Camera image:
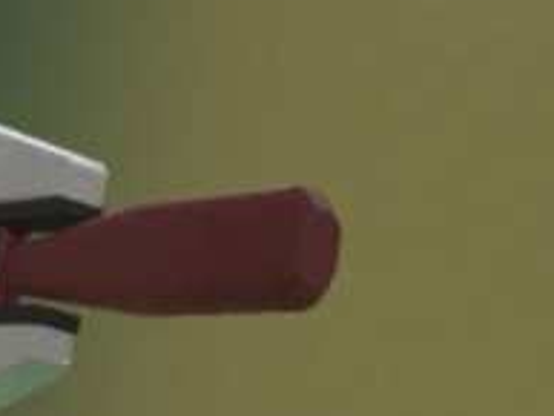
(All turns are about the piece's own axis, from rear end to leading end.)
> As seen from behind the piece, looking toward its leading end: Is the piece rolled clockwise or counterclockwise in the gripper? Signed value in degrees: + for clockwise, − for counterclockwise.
4.1
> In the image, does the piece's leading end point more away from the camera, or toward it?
Toward
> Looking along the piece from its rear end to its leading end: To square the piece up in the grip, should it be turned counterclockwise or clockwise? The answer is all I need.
Counterclockwise
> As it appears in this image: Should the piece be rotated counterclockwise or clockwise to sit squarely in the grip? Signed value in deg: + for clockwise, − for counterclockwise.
4.1
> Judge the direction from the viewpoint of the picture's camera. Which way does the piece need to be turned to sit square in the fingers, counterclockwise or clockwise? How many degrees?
4.1° clockwise
